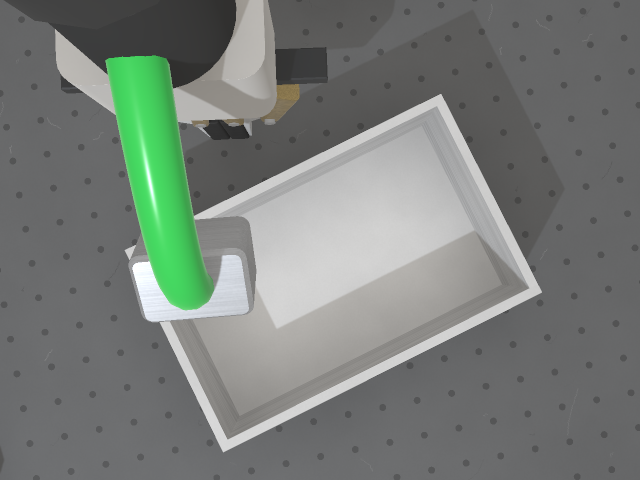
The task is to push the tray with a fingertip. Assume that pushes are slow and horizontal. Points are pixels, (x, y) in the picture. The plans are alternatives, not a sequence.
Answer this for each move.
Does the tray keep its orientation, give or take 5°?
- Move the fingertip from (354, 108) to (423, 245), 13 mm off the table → No
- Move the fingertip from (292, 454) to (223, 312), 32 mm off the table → No
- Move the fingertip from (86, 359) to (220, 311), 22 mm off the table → Yes
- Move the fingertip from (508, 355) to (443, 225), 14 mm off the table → No
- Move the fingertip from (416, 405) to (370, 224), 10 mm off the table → No
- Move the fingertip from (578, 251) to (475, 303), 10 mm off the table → No
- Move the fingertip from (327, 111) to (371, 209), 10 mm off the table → No
